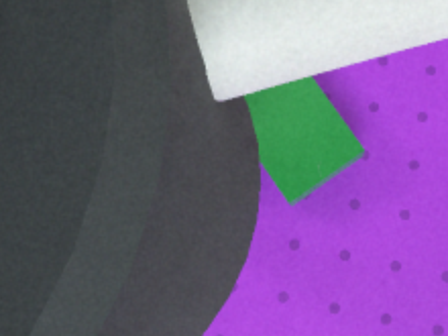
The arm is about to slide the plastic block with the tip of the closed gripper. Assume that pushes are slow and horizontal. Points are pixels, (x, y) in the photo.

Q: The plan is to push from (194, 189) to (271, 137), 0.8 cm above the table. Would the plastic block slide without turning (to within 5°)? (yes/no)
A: yes
